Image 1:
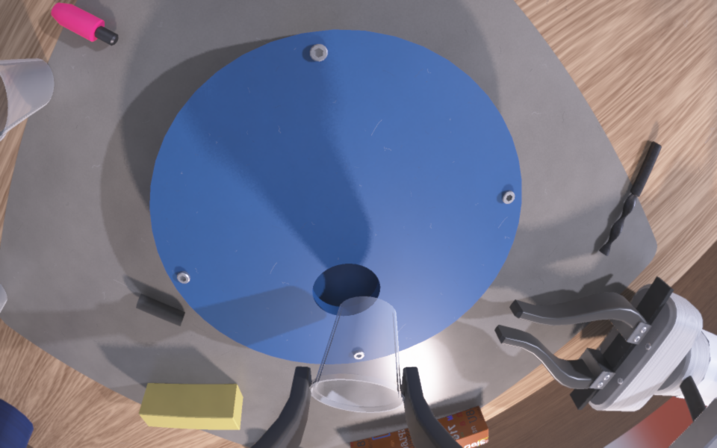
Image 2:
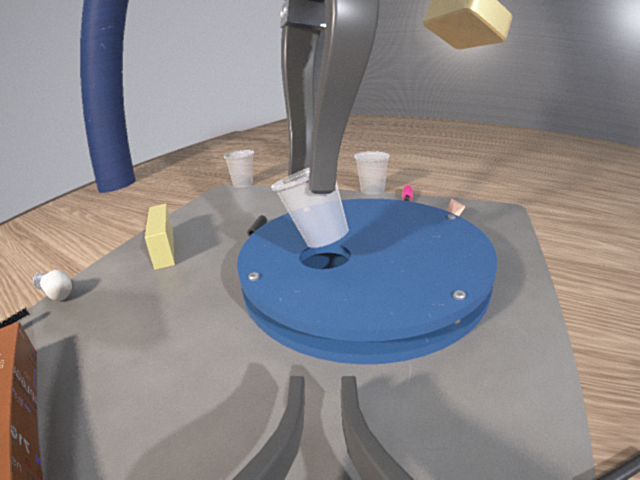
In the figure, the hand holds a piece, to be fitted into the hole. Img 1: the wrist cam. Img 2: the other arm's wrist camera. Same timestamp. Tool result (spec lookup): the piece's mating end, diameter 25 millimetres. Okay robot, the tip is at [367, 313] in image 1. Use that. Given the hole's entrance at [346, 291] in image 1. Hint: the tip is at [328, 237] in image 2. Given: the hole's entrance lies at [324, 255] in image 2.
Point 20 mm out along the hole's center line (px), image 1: [351, 321]
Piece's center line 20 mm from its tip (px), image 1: [362, 353]
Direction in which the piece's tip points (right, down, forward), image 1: [0.12, -0.68, 0.72]
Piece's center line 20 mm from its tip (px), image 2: [315, 205]
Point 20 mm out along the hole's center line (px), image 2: [322, 226]
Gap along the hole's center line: 16.0 mm
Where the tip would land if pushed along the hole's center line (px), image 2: [329, 261]
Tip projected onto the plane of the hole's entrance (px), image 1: [362, 289]

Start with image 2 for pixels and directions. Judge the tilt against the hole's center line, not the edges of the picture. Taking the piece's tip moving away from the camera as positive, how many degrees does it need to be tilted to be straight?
8°

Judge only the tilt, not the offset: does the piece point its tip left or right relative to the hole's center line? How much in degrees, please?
Right, 17 deg

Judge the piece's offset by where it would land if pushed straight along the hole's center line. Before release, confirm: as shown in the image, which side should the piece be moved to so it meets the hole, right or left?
Left

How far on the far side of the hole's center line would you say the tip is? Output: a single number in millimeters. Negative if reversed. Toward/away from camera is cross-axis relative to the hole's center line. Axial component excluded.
-7.1

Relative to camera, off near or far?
Near

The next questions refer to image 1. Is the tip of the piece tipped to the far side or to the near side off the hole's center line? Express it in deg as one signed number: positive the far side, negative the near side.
-12
